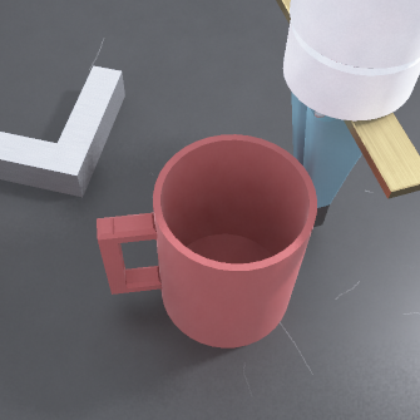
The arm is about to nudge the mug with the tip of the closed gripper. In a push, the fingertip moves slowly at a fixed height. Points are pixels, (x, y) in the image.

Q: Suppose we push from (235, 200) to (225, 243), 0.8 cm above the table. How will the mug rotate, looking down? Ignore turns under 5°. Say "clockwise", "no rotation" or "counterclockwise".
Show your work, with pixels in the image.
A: In the image, it goes mostly down.
The center of mass is at (217, 255). Projected to the push's height, it's at (215, 282).
The push's line passes through the center of mass.
Pushing down, through the center of mass, slides it with almost no turn.
Answer: no rotation
